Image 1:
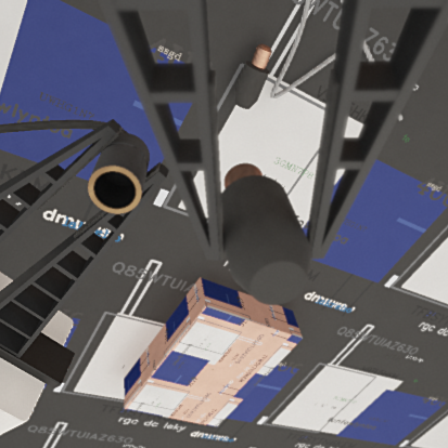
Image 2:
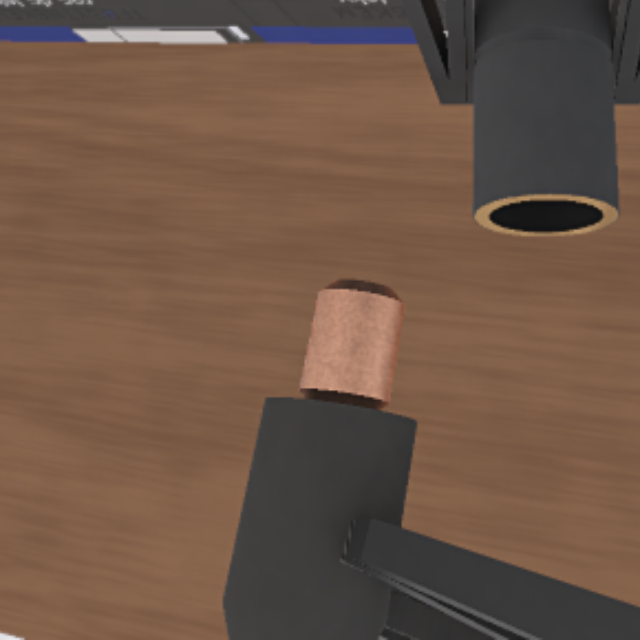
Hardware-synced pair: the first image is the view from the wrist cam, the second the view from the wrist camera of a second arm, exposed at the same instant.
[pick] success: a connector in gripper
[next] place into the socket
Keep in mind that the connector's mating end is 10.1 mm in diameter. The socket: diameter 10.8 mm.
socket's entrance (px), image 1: [114, 190]
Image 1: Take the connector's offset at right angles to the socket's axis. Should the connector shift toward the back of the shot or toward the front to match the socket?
Toward the back
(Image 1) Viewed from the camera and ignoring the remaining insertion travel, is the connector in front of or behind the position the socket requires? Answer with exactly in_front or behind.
in_front
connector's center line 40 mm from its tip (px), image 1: [276, 279]
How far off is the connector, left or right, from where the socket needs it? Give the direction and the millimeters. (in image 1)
31.9 mm right
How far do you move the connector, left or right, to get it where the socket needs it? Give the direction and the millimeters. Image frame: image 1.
31.9 mm left
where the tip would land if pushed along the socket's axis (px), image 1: [242, 176]
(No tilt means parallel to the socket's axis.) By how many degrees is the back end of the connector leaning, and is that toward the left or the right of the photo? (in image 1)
6°, toward the right.
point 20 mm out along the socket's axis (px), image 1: [102, 229]
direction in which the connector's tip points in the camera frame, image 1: [-0.17, -0.62, 0.77]
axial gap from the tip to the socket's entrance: 0.6 mm
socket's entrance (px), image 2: [546, 216]
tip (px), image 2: [364, 287]
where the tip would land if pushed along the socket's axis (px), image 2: [364, 281]
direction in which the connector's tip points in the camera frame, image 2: [0.13, -0.92, 0.37]
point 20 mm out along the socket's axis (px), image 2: [550, 440]
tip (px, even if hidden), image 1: [242, 177]
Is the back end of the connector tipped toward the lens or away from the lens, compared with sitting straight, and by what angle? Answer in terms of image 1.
Away from the lens, 4°
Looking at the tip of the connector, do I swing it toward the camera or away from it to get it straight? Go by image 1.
Away
